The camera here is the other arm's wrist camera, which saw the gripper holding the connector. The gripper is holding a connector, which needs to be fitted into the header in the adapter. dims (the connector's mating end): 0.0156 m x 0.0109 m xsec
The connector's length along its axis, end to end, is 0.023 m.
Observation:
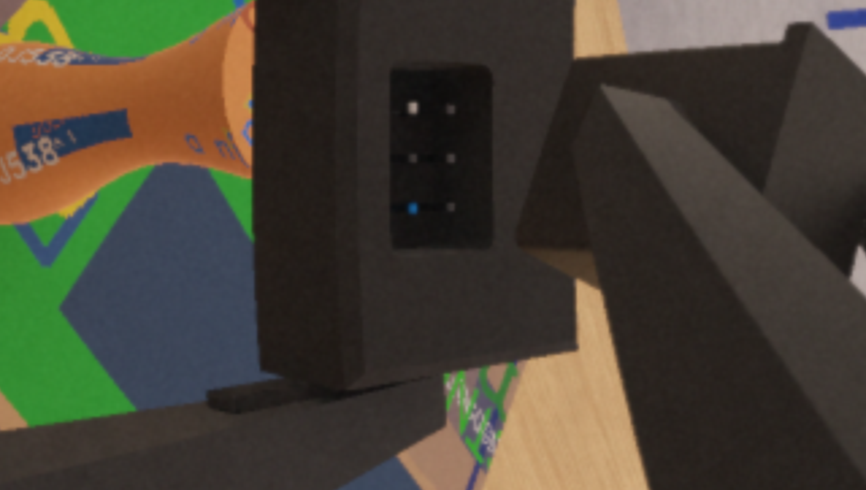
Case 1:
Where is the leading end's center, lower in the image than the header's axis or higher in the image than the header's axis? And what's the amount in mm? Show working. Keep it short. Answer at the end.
Leading end at (587, 175), header at (442, 157)
Gap along the axis ≈ 15.9 mm
Pushed straight in, it lands at (461, 176)
Its miss has a component of 18.4 px down in the image
Scale that way ≈ 11.9 px/mm
Offset = 18.4 / 11.9 = 1.5 mm
Answer: 1.5 mm lower
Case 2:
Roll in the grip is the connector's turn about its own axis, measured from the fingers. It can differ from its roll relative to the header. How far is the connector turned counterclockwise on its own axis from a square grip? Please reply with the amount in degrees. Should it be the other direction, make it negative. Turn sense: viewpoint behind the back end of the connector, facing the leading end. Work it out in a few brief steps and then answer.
Across its leading end, its midline runs from (558, 270) to (617, 84)
Square in the fingers, that would run from (577, 276) to (599, 75)
So it's rolled about 15° clockwise
Answer: -15
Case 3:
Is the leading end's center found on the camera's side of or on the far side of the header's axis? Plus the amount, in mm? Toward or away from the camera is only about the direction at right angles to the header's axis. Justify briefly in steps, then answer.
Leading end at (587, 175), header at (442, 157)
Gap along the axis ≈ 15.9 mm
Pushed straight in, it lands at (461, 176)
Its miss has a component of 18.9 px away from the camera
Scale that way ≈ 8.93 px/mm
Offset = 18.9 / 8.93 = 2.1 mm
Answer: 2.1 mm to the far side
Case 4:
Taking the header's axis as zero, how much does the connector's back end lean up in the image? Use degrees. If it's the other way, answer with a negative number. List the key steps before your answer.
Leading end at (587, 175)
20 mm back along its center line: (792, 176)
If it were straight, that would be at (794, 174)
The difference has a component of 1.9 px down in the image
At about 14.87 px/mm, that's 1.9 / 14.87 = 0.1 mm
Its back end leans asin(0.1 / 20) = 0° that way
Answer: 0
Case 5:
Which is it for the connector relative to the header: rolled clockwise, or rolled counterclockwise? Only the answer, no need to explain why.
clockwise
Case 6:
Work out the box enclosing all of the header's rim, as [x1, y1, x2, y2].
[390, 57, 494, 258]
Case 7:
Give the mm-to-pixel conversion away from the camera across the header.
9.0
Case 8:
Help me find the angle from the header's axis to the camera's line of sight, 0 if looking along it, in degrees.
38
